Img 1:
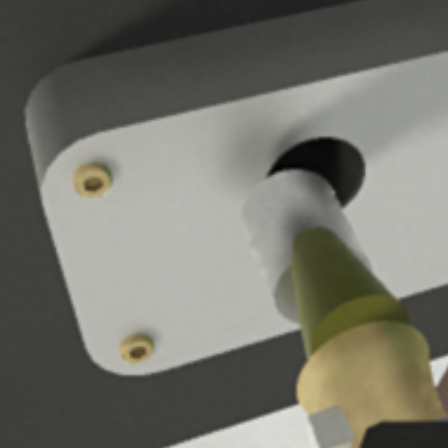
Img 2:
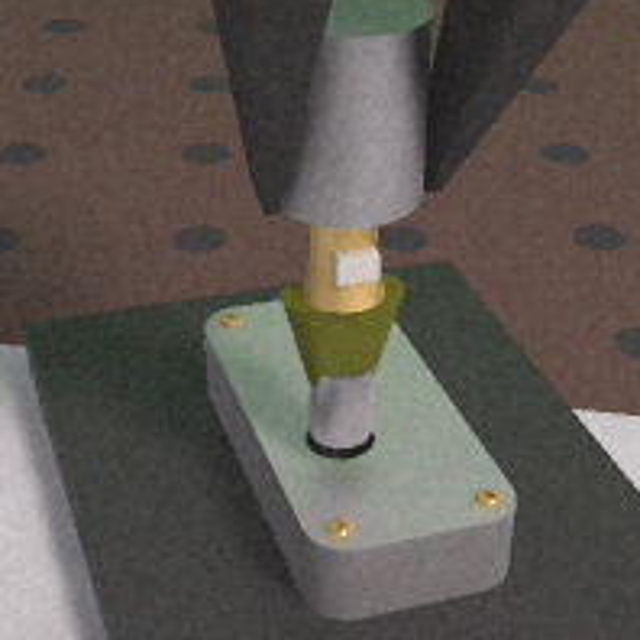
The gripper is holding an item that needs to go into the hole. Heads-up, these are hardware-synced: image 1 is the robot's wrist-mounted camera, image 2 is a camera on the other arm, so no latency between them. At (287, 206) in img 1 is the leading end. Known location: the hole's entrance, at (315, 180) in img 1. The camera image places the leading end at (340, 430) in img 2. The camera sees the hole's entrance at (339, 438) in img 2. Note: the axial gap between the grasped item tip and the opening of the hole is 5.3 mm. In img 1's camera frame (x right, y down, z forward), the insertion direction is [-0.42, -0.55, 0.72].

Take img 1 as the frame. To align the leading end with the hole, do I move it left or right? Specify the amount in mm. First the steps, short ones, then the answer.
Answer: Leading end at (287, 206), hole at (315, 180)
Gap along the axis ≈ 5.3 mm
Pushed straight in, it lands at (274, 179)
Its miss has a component of 36.8 px left
Scale that way ≈ 8.56 px/mm
Offset = 36.8 / 8.56 = 4.3 mm
=> right, 4.3 mm

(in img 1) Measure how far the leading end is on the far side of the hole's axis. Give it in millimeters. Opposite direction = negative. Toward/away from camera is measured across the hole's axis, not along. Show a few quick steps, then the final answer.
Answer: Img 1: leading end at (287, 206), hole at (315, 180)
Img 2: leading end at (340, 430), hole at (339, 438)
Let g be the gap along the axis, d the offset away from img 1's camera, and s the offset to the right in img 1
s ≈ -4.3 mm
In img 1 it looks 1.2 mm out along the axis: 0.65 g + 0.76 d + 0.02 s = 1.2
In img 2 it looks 0.0 mm across the axis (right is positive): 0.83 d - 0.55 s = 0.0
Solving: g = 5.3 mm, d = -2.8 mm
=> -2.8
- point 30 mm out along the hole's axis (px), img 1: (402, 351)
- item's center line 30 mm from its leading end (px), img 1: (373, 392)
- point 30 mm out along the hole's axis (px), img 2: (342, 290)
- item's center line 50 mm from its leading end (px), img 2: (345, 158)
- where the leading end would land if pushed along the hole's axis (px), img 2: (339, 455)
